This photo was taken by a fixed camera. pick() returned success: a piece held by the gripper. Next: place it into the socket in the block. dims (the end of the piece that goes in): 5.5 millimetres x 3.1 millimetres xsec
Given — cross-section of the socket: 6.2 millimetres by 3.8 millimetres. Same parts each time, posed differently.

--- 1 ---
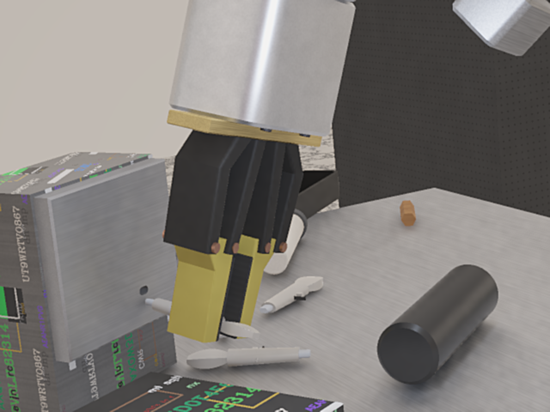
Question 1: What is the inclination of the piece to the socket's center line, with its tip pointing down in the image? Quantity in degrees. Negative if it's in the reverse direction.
-9
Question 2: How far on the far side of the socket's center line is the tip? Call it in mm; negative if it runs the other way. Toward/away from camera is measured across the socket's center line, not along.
3.3
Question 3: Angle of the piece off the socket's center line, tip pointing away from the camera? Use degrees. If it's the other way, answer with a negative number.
-5
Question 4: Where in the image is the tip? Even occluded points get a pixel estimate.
(148, 301)
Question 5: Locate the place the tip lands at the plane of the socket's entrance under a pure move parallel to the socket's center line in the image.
(147, 301)
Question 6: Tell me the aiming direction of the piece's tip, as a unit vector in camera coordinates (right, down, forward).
[-0.85, -0.22, 0.49]

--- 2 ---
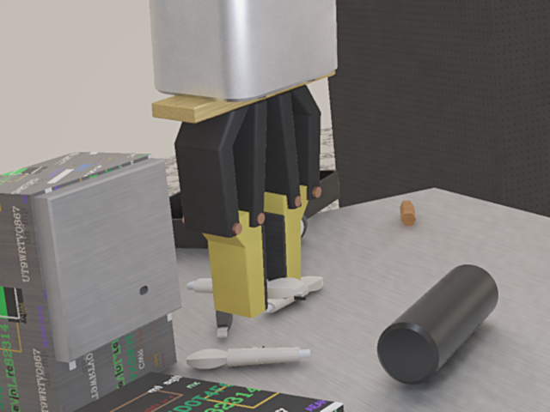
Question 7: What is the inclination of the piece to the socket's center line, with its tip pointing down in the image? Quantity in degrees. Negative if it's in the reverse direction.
3
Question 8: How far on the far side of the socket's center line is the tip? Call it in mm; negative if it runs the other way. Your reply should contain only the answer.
-3.6
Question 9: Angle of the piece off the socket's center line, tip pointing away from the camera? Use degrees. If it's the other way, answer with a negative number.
1
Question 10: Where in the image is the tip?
(189, 285)
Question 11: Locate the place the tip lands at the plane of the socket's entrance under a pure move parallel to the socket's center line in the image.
(139, 280)
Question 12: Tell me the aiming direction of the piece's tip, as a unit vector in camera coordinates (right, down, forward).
[-0.82, 0.01, 0.57]

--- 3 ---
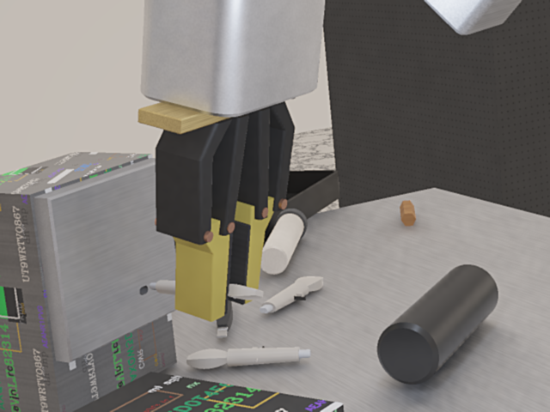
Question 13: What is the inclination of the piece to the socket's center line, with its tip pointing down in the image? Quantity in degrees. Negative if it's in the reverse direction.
1
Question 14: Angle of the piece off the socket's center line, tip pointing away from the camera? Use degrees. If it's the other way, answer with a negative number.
1
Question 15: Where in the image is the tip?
(152, 286)
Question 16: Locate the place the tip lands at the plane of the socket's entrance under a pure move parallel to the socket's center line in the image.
(144, 285)
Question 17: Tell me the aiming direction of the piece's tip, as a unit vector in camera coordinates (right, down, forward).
[-0.83, -0.02, 0.56]

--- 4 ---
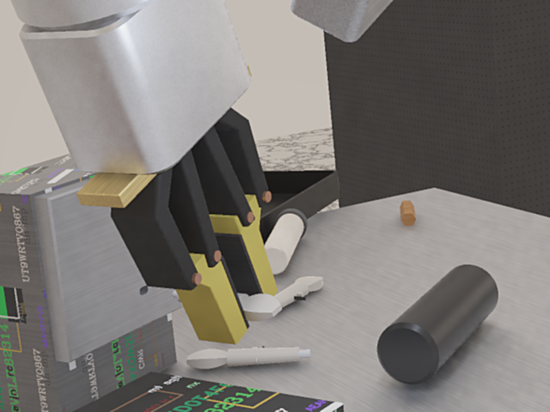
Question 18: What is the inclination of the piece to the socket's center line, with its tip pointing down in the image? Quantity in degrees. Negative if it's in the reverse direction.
-3
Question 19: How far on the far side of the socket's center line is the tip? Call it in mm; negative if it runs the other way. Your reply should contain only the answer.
-4.0
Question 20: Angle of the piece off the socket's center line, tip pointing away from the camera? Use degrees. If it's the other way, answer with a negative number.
6
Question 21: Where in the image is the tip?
(175, 293)
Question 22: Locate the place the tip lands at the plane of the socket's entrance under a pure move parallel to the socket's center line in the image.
(138, 289)
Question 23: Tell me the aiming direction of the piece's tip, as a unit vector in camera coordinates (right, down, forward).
[-0.76, -0.08, 0.64]

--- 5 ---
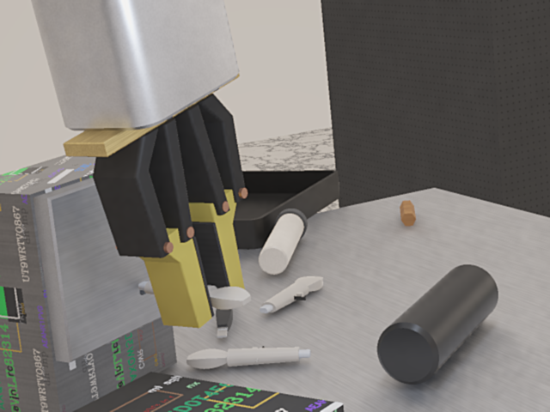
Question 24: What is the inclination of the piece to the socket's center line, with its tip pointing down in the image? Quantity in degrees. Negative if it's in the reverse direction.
-2
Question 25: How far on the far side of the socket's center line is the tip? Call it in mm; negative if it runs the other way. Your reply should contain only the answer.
-3.0
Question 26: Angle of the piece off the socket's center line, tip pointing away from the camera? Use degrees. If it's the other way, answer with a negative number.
0
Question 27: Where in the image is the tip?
(141, 285)
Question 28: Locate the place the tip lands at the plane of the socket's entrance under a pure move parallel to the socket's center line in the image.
(140, 285)
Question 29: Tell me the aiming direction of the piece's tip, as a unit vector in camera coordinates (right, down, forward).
[-0.82, -0.08, 0.56]

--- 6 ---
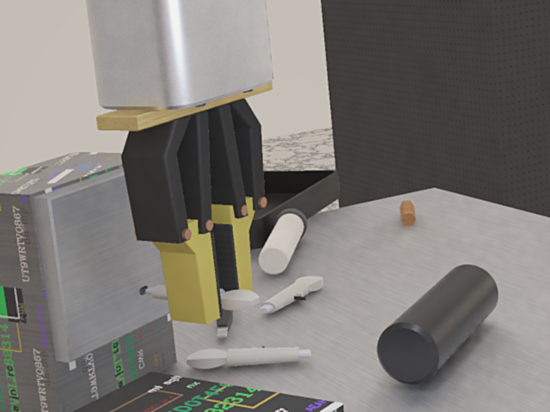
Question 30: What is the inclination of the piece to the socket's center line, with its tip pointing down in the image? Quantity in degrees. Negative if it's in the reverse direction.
0
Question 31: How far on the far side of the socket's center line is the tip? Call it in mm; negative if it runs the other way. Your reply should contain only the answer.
0.0
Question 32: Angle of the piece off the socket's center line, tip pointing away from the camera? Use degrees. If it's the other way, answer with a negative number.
0
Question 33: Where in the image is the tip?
(148, 290)
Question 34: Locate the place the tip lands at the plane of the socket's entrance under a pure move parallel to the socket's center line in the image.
(143, 290)
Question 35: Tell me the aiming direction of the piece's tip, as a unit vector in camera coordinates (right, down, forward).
[-0.83, -0.04, 0.55]

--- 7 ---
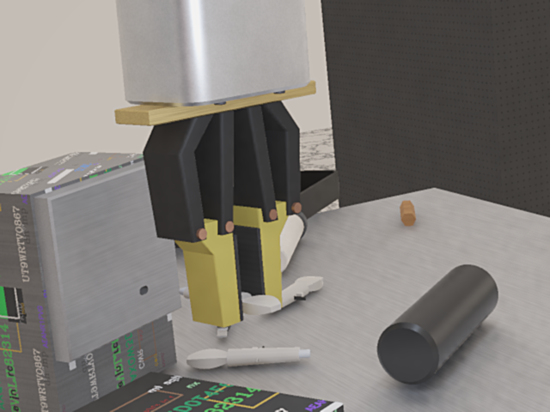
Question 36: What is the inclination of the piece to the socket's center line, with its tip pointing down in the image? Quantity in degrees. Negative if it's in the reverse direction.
-3
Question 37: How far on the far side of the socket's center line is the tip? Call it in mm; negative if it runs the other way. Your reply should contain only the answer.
4.7
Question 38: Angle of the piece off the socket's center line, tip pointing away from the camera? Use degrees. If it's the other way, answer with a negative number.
10
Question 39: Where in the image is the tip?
(182, 290)
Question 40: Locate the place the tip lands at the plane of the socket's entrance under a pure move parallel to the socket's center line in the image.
(150, 287)
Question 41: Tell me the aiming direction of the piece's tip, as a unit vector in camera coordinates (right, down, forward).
[-0.71, -0.08, 0.70]

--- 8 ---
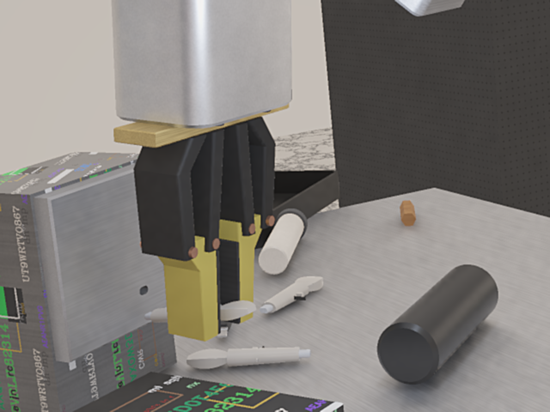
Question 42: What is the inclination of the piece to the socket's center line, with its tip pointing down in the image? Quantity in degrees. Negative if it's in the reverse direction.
8
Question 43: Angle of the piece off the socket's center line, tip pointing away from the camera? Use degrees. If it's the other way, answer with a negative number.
3
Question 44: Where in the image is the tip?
(147, 316)
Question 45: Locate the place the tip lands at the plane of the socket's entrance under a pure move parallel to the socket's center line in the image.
(142, 315)
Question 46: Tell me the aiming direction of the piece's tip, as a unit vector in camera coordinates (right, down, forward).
[-0.81, 0.10, 0.57]
